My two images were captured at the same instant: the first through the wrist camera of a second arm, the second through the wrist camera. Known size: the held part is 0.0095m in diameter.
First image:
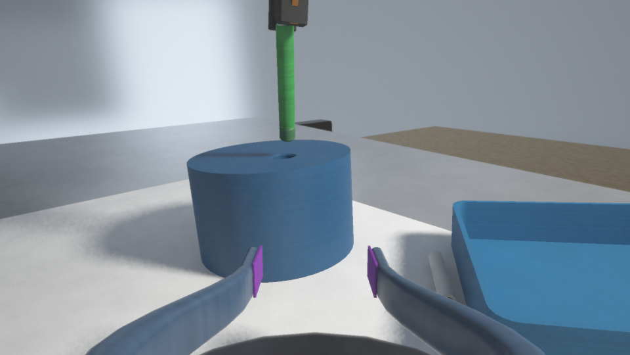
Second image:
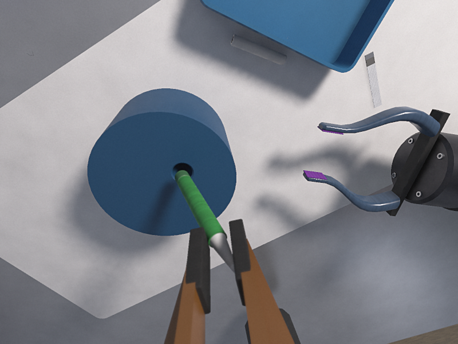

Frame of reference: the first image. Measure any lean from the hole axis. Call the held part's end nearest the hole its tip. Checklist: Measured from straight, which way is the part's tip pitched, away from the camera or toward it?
The tip is pitched 17.0° away from the camera.
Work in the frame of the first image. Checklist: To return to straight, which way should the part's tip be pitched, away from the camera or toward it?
The tip should be pitched 17.0° toward the camera.
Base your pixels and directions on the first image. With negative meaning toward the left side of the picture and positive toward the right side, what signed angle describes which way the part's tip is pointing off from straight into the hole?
-2.7°
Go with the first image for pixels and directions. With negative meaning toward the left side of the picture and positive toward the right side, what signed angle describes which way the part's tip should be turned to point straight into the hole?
+2.7°
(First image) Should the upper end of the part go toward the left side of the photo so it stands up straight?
Yes
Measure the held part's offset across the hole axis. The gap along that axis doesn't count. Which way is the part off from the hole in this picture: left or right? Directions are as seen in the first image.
right
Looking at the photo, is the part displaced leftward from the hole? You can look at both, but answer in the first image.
No
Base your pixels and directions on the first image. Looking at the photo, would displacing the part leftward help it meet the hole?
Yes
